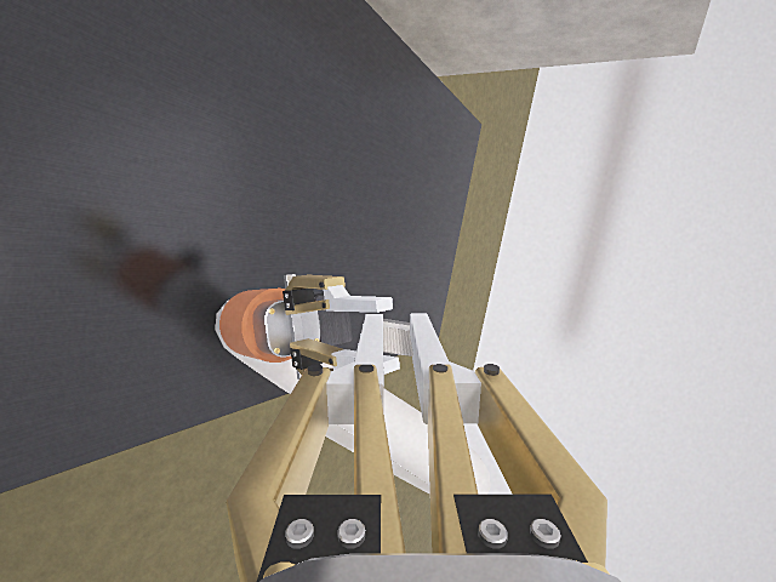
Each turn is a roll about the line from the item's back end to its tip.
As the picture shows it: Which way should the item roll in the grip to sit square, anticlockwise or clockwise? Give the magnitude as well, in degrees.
Anticlockwise, 10 degrees
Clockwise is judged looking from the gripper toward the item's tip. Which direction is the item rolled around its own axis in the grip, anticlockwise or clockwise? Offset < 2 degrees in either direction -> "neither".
Clockwise
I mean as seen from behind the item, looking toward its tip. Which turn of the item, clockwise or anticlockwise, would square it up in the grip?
Anticlockwise
